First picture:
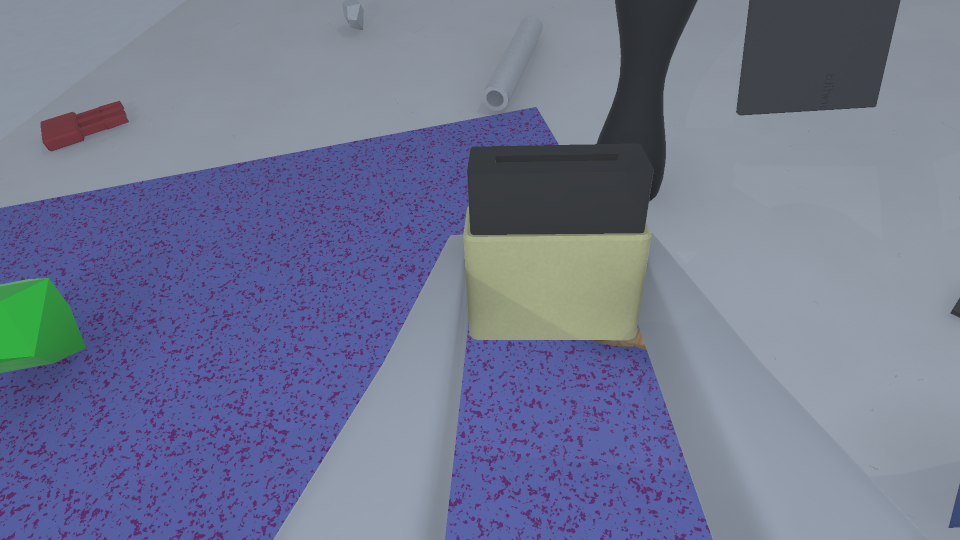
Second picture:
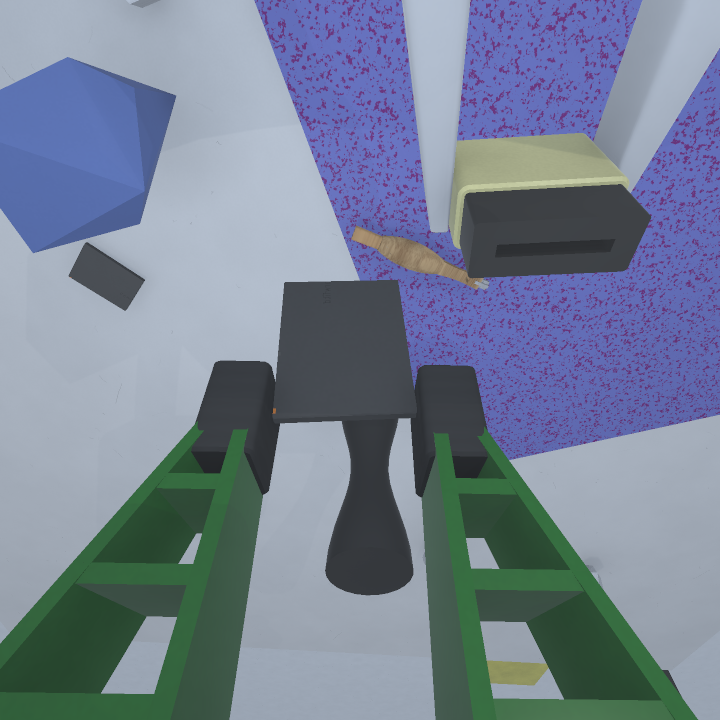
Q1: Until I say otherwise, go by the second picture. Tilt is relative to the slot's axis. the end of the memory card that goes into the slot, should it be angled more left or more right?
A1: right

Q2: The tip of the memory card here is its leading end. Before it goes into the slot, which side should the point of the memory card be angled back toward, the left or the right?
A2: It should be angled back toward the right.

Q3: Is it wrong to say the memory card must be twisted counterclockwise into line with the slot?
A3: No

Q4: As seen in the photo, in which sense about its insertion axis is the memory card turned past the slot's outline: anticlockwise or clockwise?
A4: clockwise

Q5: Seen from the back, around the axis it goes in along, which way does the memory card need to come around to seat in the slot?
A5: Counterclockwise

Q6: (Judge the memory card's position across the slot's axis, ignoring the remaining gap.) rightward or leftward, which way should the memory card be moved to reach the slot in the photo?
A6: rightward

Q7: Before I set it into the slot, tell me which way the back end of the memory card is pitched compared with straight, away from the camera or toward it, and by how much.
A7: Away from the camera by 7.4°
